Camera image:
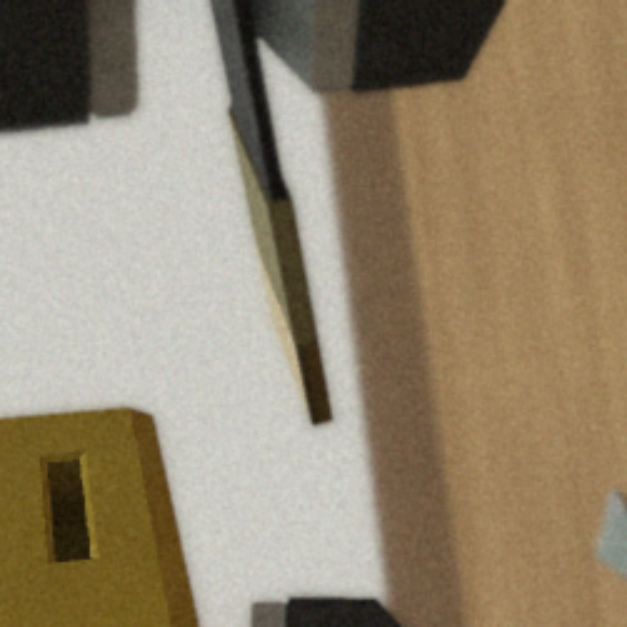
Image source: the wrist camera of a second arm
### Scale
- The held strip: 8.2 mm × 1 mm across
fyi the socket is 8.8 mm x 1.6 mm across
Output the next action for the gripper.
Swing the held strip's rear end 10.7° to the right and 8.4° further from the camera, pivoting on its tip. Move the held strip 10.6 mm to the left and 1.8 mm further from the camera. Then guide it straight in.
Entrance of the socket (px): (67, 503)
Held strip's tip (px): (301, 368)
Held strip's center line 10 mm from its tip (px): (257, 149)
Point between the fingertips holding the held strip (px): (143, 11)
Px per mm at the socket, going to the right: 21.9
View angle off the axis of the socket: 58.0°
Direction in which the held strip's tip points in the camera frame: [0.17, 0.69, 0.71]

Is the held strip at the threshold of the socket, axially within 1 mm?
No
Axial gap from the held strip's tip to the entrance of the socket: 7.3 mm
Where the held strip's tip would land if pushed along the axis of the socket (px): (299, 514)
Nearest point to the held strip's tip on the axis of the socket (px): (51, 358)
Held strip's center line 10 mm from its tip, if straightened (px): (304, 128)
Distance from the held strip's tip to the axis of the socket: 10.7 mm
